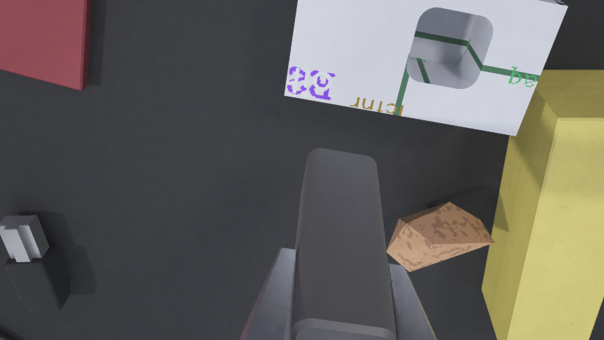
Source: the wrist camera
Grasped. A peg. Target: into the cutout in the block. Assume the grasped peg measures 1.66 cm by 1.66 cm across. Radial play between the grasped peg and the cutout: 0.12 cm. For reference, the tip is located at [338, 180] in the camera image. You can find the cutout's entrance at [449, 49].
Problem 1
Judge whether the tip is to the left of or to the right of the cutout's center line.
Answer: Left
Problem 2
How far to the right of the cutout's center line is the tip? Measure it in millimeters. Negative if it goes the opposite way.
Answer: -32.7
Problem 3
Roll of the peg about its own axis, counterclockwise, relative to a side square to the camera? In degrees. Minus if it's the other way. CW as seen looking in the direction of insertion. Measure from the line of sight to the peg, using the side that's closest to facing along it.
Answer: -11
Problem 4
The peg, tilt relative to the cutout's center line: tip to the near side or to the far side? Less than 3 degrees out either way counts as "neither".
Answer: neither
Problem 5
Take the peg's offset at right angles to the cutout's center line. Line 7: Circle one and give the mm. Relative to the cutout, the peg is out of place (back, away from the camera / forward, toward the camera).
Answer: Back, away from the camera, 17.8 mm
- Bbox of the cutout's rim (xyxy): [402, 4, 498, 91]
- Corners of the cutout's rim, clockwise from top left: [422, 4], [498, 19], [473, 91], [402, 78]
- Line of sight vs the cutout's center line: 21 degrees
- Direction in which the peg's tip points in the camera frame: [0.00, -0.55, 0.83]
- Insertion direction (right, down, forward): [0.00, -0.55, 0.83]
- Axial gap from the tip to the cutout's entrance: 21.4 mm
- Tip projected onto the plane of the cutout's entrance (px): [338, 139]
